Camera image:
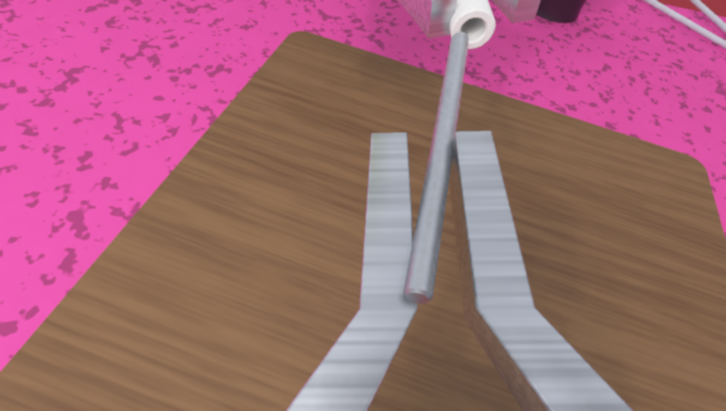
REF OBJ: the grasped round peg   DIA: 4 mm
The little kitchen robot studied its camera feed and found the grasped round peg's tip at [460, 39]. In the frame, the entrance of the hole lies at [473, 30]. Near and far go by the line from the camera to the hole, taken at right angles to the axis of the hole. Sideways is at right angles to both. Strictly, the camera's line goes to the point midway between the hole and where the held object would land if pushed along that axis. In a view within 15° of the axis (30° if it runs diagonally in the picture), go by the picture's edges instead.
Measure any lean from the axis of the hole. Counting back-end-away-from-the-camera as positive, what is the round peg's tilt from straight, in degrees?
-6.2 degrees
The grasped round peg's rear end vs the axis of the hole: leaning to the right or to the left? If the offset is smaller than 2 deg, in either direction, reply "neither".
left
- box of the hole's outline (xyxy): [460, 18, 485, 41]
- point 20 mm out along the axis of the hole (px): [488, 83]
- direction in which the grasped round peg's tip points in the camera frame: [0.23, -0.78, 0.58]
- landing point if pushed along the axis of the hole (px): [458, 31]
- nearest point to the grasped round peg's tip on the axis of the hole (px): [475, 38]
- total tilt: 13.1 deg
